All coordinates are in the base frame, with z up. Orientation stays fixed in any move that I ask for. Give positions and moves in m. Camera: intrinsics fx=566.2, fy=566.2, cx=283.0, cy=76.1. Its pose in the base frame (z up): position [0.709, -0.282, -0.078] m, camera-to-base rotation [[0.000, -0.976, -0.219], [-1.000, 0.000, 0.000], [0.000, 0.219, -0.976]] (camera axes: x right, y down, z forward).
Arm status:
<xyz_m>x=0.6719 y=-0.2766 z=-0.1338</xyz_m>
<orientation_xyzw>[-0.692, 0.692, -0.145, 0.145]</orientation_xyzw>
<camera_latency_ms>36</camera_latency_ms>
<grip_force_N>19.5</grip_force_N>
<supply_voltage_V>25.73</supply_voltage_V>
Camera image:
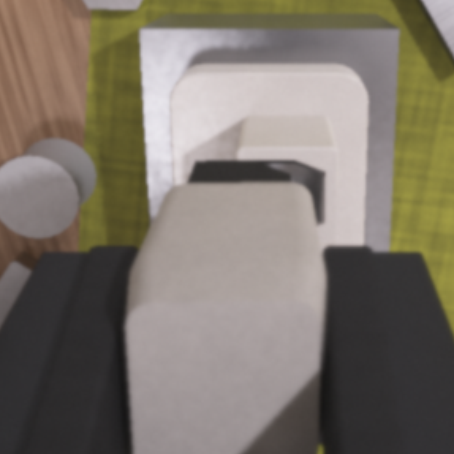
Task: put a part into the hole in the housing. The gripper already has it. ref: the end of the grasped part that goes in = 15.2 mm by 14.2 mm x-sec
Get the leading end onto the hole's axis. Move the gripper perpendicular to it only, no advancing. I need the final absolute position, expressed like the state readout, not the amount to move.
x=0.6580 y=-0.2835 z=-0.1338
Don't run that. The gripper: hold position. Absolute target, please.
x=0.6719 y=-0.2766 z=-0.1338
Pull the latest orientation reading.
[-0.692, 0.692, -0.145, 0.145]
